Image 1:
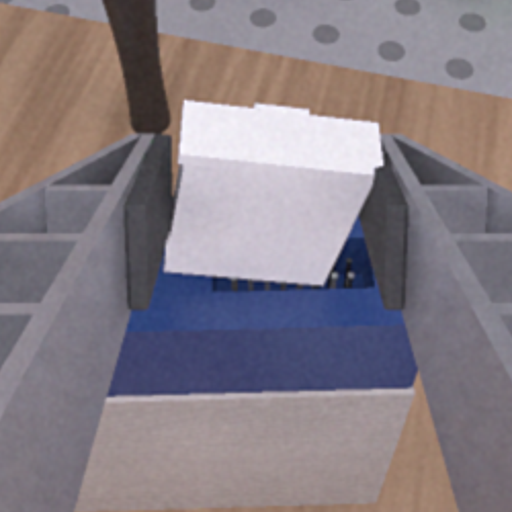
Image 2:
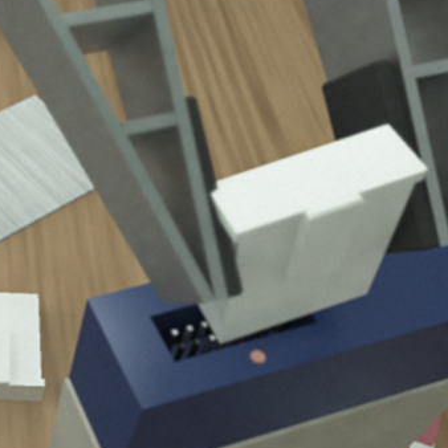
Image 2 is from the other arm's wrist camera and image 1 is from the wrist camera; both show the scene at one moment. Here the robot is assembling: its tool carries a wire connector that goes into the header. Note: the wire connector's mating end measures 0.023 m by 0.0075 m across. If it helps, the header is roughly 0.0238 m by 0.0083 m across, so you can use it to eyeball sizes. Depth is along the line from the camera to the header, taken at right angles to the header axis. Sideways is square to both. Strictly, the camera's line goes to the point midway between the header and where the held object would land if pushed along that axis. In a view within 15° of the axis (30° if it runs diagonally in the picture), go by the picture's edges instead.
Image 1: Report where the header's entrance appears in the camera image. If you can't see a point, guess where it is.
(292, 264)
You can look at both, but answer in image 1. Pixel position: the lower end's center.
(244, 255)
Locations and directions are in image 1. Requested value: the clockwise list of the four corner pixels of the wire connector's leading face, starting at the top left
(168, 226), (319, 240), (322, 286), (163, 272)
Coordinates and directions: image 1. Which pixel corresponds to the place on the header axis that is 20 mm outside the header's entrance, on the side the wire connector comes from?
(295, 189)
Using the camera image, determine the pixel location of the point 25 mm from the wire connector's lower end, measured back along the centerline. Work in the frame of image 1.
(277, 156)
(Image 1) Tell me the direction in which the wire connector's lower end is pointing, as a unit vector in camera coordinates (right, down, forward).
[-0.18, 0.67, 0.72]
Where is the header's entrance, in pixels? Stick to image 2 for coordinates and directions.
(233, 319)
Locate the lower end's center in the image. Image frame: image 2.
(280, 299)
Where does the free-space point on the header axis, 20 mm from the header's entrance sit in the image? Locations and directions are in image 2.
(273, 235)
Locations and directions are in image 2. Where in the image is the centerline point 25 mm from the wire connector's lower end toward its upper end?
(309, 196)
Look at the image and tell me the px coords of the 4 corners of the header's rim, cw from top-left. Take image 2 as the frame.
(149, 316), (287, 279), (317, 322), (174, 362)
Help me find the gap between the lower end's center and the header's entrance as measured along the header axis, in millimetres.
3 mm
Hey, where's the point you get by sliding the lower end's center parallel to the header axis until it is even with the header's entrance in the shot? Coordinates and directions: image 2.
(275, 308)
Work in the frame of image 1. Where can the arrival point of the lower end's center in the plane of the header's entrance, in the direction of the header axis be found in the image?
(244, 264)
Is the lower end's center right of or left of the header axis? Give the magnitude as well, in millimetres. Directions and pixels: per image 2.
Right, 5 mm
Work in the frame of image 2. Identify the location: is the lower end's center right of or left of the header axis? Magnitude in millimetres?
Right, 5 mm
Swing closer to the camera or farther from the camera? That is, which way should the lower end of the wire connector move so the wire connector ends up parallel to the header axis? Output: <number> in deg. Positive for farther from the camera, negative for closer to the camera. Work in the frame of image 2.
-8
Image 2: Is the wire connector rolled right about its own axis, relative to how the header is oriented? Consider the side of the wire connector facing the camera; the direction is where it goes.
No
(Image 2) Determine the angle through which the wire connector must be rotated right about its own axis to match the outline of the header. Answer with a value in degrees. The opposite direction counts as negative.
2
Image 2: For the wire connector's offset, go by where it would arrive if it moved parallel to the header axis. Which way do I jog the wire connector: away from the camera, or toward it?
toward
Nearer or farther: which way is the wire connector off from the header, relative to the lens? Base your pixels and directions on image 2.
Farther
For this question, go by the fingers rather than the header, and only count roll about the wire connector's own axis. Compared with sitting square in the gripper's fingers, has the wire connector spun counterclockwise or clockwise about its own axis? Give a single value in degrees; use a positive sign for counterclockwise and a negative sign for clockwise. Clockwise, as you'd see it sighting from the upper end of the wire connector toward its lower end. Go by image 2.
0
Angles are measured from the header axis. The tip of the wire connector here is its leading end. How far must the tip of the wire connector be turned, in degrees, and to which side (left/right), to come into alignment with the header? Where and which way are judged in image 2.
7 degrees, left
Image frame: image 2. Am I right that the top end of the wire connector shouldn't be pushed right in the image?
No
